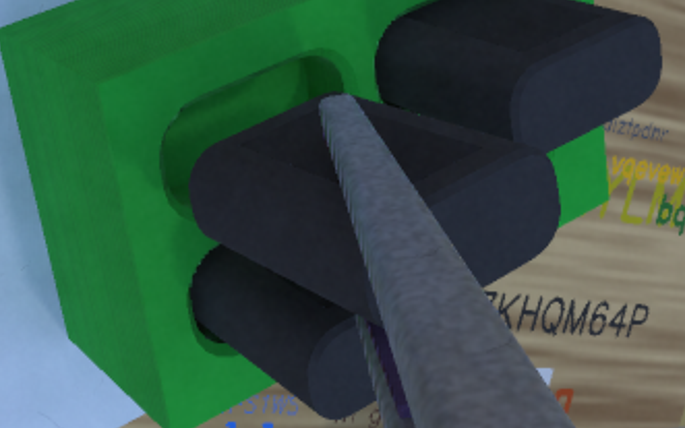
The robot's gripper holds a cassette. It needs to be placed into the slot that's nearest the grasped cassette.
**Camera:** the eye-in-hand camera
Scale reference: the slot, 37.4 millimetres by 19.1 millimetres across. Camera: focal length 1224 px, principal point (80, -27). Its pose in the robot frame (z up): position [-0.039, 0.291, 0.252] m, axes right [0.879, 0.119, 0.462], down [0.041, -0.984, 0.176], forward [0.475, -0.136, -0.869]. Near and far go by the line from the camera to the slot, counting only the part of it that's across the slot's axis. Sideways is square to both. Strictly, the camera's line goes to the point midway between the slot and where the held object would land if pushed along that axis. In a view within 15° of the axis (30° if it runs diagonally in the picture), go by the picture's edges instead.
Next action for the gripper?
Tilt the cassette's tail end 4° down in the image, pivoting on its leading end. Shift the cassette 3.3 mm up in the image and 3.3 mm away from the camera. Then push it straight in.
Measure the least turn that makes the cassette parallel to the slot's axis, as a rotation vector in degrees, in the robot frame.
[4, 0, 0]
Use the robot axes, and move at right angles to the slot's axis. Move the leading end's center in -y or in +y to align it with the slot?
+y
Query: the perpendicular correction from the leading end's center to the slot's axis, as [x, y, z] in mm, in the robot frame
[4.3, 1.8, 0.0]
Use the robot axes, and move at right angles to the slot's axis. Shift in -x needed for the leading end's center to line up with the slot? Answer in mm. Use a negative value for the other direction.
-4.3
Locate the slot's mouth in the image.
(264, 134)
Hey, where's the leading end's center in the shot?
(277, 163)
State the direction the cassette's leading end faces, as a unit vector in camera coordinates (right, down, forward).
[-0.47, -0.10, 0.88]
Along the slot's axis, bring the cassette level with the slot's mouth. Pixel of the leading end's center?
(241, 145)
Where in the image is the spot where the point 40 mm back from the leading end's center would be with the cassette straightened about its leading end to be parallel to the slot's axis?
(461, 258)
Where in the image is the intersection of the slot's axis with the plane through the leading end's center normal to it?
(300, 151)
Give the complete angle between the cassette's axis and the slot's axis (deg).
4°
